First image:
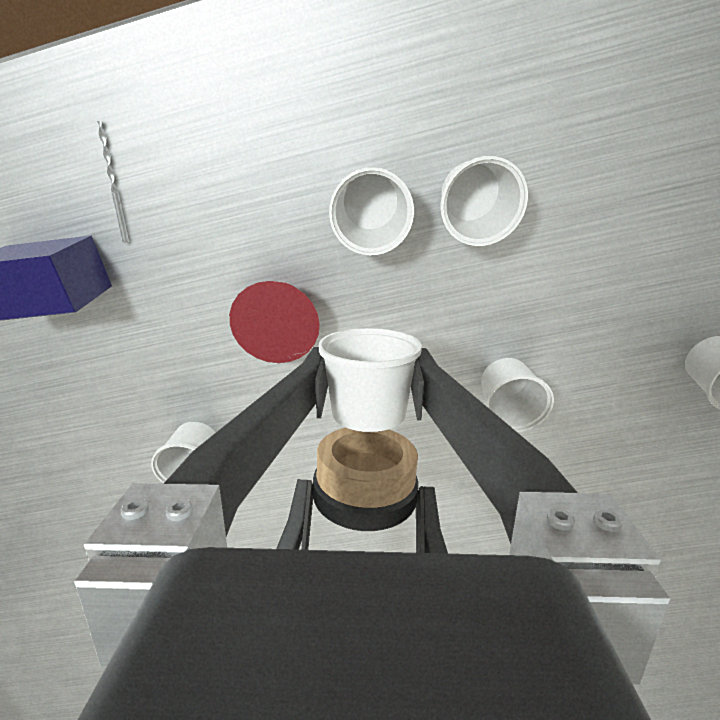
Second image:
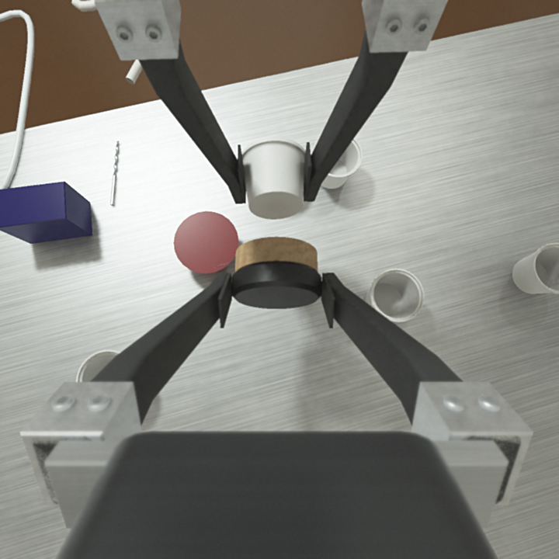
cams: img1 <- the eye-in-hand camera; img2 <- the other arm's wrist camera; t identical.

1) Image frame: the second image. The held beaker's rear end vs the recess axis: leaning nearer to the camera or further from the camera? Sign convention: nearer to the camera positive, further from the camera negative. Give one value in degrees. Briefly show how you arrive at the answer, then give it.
Leading end at [275, 206]
20 mm back along its center line: [274, 173]
If it were straight, that would be at [275, 173]
The difference has a component of 0.0 px nearer to the camera
At about 1.16 px/mm, that's 0.0 / 1.16 = 0.0 mm
Its rear end leans asin(0.0 / 20) = 0° that way
So: 0
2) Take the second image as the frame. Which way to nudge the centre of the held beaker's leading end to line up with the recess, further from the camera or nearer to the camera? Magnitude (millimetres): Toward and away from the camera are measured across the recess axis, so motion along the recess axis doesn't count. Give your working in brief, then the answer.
The second image: leading end at [275, 206], recess at [276, 254]
The first image: leading end at [368, 412], recess at [367, 450]
Let g be the gap along the axis, d the offset away from the second image's camera, and s the offset to the right in the second image
s ≈ -0.5 mm
In the second image it looks 24.1 mm out along the axis: 0.92 g - 0.39 d = 24.1
In the first image it looks 13.8 mm out along the axis: 0.84 g + 0.54 d + 0.01 s = 13.8
Solving: g = 22.3 mm, d = -9.2 mm
So: further, 9.2 mm
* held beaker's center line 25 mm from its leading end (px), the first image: [369, 350]
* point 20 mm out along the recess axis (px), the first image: [370, 407]
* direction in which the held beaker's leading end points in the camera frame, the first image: [0.00, 0.93, 0.37]
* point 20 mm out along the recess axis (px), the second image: [276, 219]
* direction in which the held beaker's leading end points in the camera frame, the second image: [0.04, 0.95, -0.32]
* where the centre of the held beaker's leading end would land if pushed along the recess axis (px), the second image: [275, 246]
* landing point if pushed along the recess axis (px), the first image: [365, 463]
